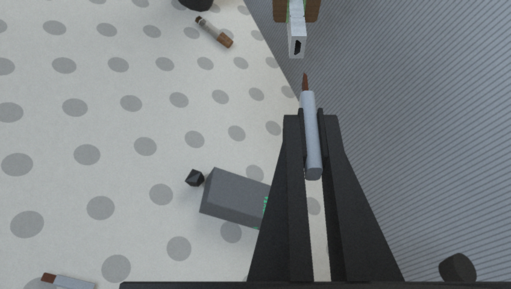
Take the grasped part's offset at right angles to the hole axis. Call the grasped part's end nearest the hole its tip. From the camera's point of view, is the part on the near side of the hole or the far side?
The far side.
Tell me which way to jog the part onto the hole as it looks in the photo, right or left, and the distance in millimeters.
Left, 1.2 millimeters
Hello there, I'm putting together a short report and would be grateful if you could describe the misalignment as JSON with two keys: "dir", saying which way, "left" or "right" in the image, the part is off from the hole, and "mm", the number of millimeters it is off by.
{"dir": "right", "mm": 1.2}
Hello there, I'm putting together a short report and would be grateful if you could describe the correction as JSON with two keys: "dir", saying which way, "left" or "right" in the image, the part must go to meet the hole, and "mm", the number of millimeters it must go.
{"dir": "left", "mm": 1.2}
